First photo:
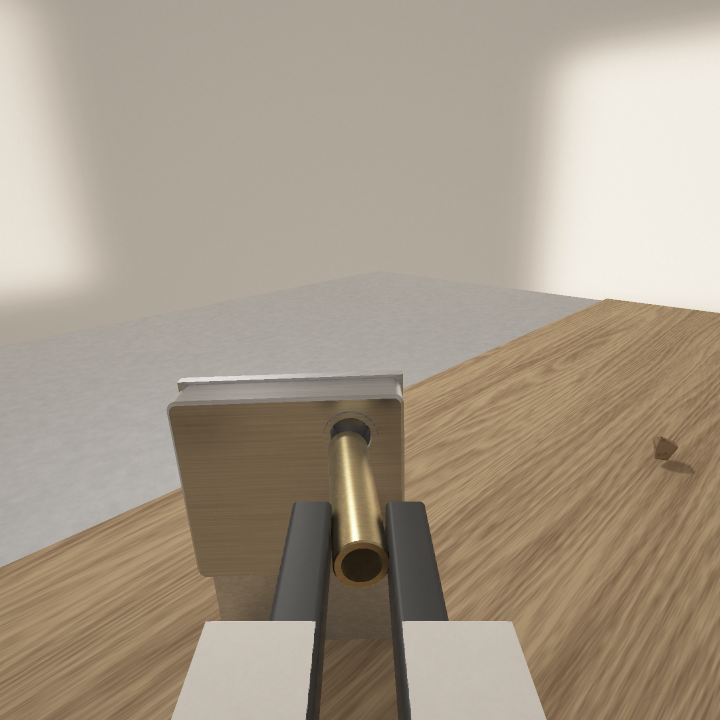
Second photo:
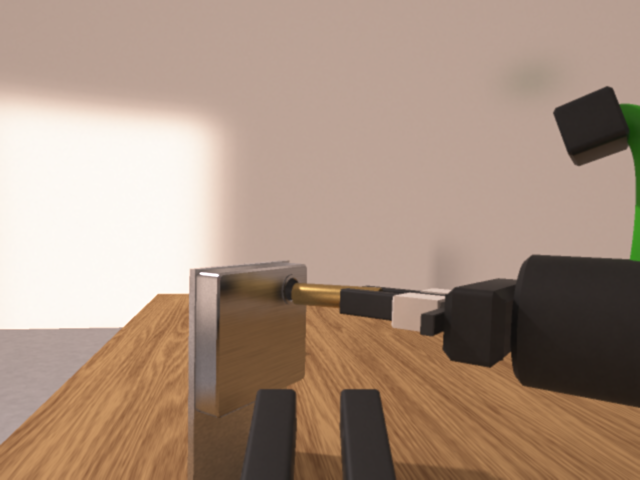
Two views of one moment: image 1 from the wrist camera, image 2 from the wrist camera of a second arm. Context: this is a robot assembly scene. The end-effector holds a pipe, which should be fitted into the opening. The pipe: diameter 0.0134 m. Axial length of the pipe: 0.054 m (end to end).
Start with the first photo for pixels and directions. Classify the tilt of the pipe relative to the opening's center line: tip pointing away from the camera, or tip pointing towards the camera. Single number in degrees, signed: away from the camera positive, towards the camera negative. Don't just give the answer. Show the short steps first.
Tip at (347, 449)
50 mm back along its center line: (360, 553)
If it were straight, that would be at (343, 558)
The difference has a component of 5.8 px towards the camera
At about 3.37 px/mm, that's 5.8 / 3.37 = 1.7 mm
Its tail end leans asin(1.7 / 50) = 2° that way, so its tip points away from the camera
=> +2
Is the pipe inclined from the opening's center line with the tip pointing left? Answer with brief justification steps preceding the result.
Tip at (347, 449)
50 mm back along its center line: (360, 553)
If it were straight, that would be at (343, 558)
The difference has a component of 17.0 px right
At about 4.23 px/mm, that's 17.0 / 4.23 = 4.0 mm
Its tail end leans asin(4.0 / 50) = 5° that way, so its tip points left
=> yes
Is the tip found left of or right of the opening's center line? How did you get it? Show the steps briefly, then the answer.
Tip at (347, 449), opening at (350, 437)
Gap along the axis ≈ 4.3 mm
Pushed straight in, it lands at (348, 442)
Its miss has a component of 2.2 px left
Scale that way ≈ 2.9 px/mm
Offset = 2.2 / 2.9 = 0.8 mm
=> left
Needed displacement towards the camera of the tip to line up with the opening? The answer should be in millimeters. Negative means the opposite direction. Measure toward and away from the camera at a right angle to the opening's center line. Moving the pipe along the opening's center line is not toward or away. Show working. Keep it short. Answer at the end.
The first photo: tip at (347, 449), opening at (350, 437)
The second photo: tip at (297, 293), opening at (292, 289)
Let g be the gap along the axis, d the offset away from the first photo's camera, and s the offset to the right in the first photo
s ≈ -0.8 mm
In the first photo it looks 4.0 mm out along the axis: 0.49 g + 0.87 d = 4.0
In the second photo it looks 3.2 mm out along the axis: 0.82 g + 0.05 d + 0.58 s = 3.2
Solving: g = 4.3 mm, d = 2.2 mm
=> +2.2
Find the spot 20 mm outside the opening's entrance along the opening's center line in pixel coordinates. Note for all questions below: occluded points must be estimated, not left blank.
(349, 469)
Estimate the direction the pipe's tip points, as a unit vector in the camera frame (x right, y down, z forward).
[-0.08, -0.31, 0.95]
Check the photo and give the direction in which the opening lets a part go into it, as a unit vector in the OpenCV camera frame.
[0.00, -0.34, 0.94]
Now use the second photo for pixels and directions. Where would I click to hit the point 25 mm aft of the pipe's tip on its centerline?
(333, 296)
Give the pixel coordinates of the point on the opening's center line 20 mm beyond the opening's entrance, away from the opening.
(319, 292)
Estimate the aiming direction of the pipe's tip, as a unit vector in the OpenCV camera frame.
[-0.88, -0.01, 0.47]
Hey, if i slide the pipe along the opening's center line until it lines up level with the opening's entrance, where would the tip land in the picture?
(291, 293)
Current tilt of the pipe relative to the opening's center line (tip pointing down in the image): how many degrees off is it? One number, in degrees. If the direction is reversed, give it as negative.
+2
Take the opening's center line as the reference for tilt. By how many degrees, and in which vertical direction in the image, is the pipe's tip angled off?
2° down
